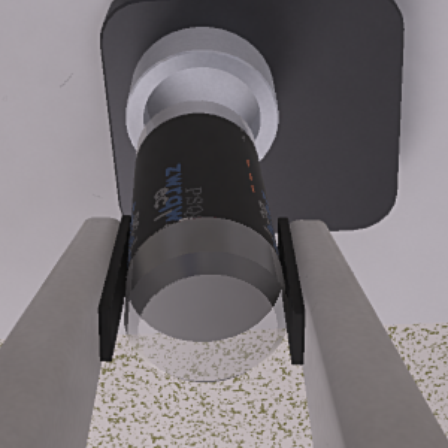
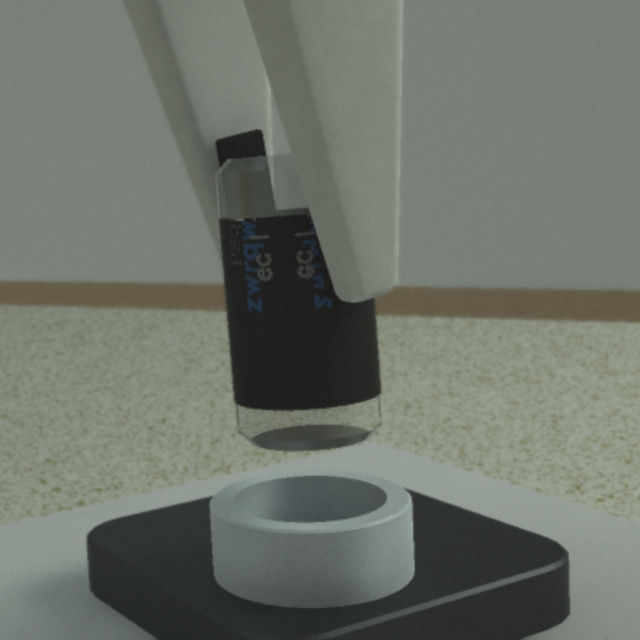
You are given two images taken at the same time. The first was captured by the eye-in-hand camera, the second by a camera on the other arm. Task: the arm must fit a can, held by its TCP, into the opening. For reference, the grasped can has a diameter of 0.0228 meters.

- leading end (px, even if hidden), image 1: (195, 147)
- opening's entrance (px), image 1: (202, 120)
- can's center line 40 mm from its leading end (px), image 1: (206, 305)
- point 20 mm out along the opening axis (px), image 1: (201, 177)
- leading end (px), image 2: (310, 437)
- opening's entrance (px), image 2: (309, 497)
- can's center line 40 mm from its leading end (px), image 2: (290, 182)
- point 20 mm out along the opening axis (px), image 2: (303, 374)
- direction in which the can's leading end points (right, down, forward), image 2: [0.09, 0.99, 0.10]
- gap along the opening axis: 10.2 mm
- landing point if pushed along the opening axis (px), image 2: (313, 499)
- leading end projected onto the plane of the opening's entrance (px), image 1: (196, 120)
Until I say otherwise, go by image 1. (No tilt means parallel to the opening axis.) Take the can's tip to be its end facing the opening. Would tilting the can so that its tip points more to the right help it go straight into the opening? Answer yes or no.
yes
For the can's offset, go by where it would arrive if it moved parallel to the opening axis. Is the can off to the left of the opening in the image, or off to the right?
It's off to the left.
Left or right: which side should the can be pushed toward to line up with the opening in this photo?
right
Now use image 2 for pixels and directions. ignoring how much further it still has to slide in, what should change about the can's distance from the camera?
make it farther
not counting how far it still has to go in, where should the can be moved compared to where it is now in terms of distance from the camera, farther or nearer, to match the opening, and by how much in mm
farther, 1.0 mm
